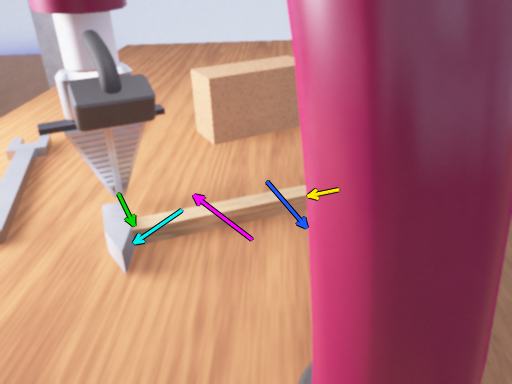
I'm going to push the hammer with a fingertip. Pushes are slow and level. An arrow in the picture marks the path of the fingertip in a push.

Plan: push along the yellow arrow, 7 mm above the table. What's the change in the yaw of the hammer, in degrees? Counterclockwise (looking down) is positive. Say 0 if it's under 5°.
0

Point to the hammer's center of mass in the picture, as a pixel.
(134, 228)
